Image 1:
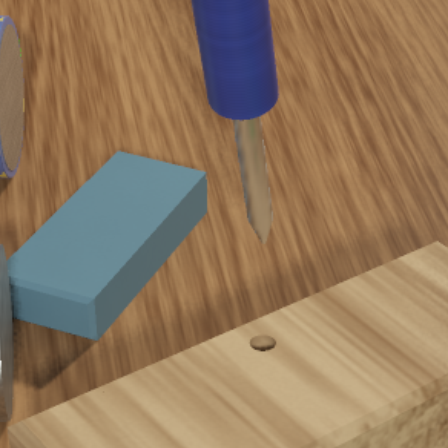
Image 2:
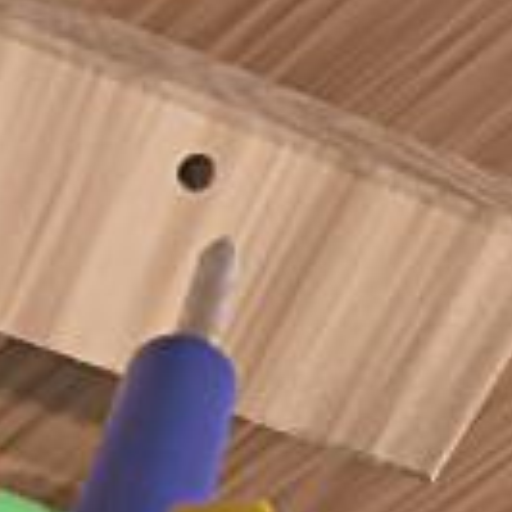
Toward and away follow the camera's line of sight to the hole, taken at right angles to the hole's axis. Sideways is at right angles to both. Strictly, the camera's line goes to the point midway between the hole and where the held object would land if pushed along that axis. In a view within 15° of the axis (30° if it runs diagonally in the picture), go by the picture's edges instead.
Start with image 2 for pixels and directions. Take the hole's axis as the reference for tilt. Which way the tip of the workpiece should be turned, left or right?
It should be turned to the left.
